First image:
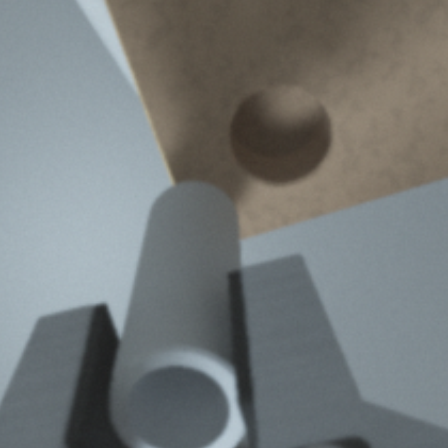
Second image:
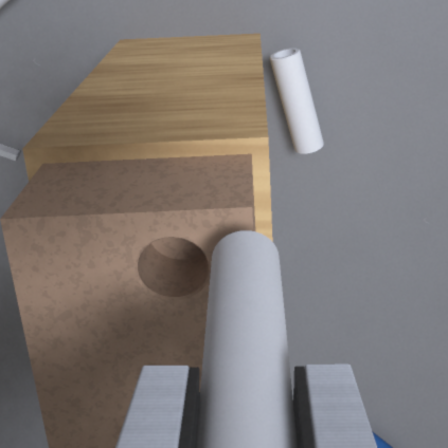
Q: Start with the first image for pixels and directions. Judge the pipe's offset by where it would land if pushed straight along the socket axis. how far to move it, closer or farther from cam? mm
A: closer, 12 mm
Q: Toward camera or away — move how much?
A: 12 mm toward the camera.
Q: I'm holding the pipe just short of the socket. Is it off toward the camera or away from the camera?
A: It's off away from the camera.
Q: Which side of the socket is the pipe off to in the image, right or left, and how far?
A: Left, 16 mm
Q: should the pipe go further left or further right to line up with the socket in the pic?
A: further right
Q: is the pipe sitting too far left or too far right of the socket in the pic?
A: too far left
